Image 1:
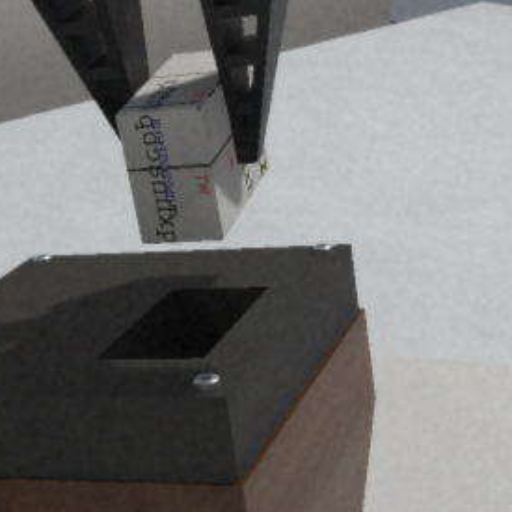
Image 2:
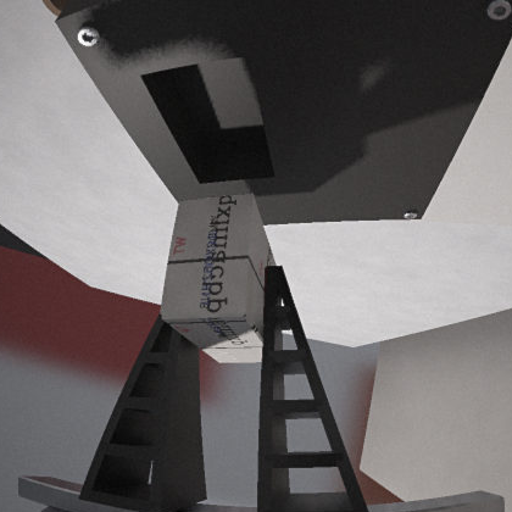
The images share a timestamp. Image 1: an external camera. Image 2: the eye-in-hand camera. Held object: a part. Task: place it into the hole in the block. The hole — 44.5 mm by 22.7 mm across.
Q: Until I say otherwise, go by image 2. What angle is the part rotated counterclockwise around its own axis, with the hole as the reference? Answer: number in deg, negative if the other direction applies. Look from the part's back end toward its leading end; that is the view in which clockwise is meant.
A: 2

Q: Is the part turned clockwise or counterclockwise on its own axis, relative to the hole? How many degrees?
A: 2° counterclockwise

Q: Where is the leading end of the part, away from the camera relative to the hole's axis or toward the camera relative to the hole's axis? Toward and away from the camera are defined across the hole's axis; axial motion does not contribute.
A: Away

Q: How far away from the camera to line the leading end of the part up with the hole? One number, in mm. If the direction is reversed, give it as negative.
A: -22.5

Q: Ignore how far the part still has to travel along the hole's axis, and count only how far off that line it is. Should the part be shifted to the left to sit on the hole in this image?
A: Yes

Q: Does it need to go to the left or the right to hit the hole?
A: left

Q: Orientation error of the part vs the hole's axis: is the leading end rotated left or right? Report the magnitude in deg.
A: 3° right

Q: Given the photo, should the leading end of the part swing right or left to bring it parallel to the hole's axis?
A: Left

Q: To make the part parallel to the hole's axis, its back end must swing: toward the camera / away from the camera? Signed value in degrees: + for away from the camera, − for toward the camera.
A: 8

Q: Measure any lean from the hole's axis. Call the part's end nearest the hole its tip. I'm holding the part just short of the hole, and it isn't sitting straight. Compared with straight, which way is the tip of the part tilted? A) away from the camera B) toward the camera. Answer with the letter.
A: A
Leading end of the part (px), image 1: (208, 205)
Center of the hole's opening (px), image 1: (186, 321)
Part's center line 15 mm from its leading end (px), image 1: (196, 141)
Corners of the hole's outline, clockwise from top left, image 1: (94, 359), (171, 289), (269, 286), (203, 358)
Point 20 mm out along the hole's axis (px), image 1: (173, 227)
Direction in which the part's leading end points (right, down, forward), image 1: [0.19, 0.93, 0.31]
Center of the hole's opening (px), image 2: (217, 132)
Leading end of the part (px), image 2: (235, 240)
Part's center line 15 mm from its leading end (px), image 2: (231, 290)
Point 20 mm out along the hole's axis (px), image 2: (209, 204)
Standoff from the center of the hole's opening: 18.5 mm
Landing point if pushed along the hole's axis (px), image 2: (238, 182)
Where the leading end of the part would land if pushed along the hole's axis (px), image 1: (220, 286)
